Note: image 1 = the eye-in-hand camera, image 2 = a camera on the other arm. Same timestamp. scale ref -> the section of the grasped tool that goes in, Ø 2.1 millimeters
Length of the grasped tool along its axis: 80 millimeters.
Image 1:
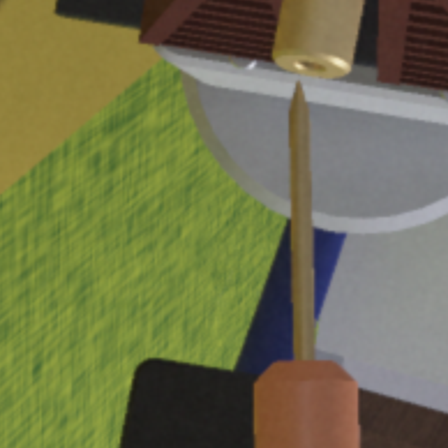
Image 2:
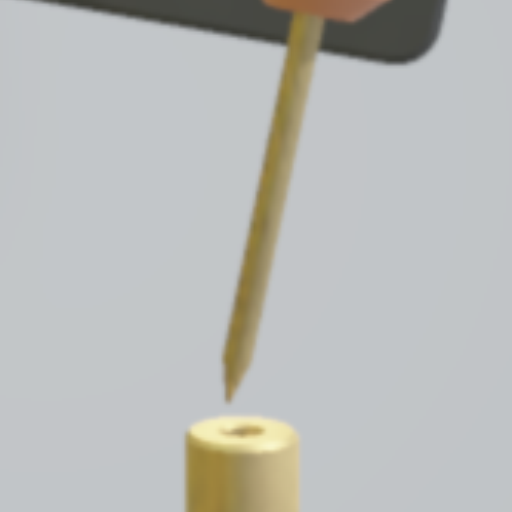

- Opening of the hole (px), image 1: (310, 66)
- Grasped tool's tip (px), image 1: (298, 80)
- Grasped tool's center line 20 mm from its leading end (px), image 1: (303, 284)
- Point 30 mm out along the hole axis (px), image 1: (252, 365)
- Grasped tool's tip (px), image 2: (227, 402)
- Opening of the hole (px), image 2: (241, 430)
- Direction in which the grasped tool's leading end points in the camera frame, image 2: [-0.19, 0.97, 0.14]
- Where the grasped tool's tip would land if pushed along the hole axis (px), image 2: (228, 427)
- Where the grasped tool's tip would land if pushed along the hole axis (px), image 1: (301, 62)
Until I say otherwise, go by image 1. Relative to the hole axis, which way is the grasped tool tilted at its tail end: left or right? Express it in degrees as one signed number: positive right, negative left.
12
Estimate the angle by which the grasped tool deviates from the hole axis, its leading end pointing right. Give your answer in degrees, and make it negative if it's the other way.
-12
